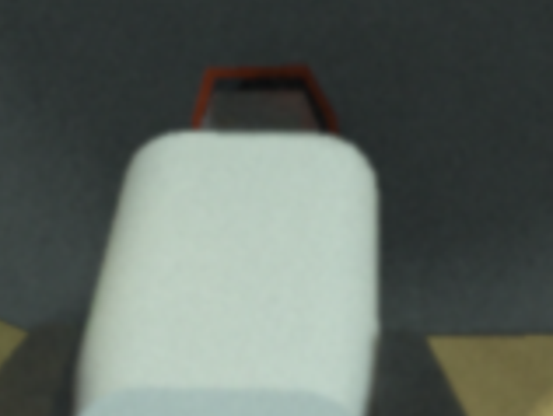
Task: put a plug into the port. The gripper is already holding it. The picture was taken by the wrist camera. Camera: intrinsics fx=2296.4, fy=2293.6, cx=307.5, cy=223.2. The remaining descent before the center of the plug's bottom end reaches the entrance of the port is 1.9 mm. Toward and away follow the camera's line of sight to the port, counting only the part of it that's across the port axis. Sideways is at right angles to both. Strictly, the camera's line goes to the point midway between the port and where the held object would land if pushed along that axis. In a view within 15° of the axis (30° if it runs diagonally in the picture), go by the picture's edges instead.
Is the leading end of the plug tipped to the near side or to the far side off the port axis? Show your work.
Leading end at (259, 144)
30 mm back along its center line: (234, 351)
If it were straight, that would be at (129, 358)
The difference has a component of 54.8 px to the near side
At about 16.15 px/mm, that's 54.8 / 16.15 = 3.4 mm
Its rear end leans asin(3.4 / 30) = 7° that way, so its leading end points to the far side
=> far side
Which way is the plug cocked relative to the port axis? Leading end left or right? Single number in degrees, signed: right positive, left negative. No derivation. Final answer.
-9
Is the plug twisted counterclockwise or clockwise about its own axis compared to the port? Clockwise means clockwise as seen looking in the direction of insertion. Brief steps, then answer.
Across its leading end, its midline runs from (197, 143) to (321, 144)
Matched to the port, that would run from (198, 150) to (321, 137)
So it's rolled about 7° clockwise
=> clockwise
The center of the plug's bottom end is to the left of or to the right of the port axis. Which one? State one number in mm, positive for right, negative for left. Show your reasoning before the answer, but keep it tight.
Leading end at (259, 144), port at (265, 131)
Gap along the axis ≈ 1.9 mm
Pushed straight in, it lands at (266, 132)
Its miss has a component of 1.3 px right
Scale that way ≈ 15.32 px/mm
Offset = 1.3 / 15.32 = 0.1 mm
=> 0.1
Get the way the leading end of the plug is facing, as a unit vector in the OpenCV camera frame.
[0.02, -0.40, 0.92]
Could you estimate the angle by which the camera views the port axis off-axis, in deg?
26°
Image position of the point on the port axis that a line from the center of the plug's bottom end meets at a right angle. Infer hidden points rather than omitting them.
(258, 142)
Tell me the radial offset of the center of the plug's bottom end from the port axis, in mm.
0.1 mm
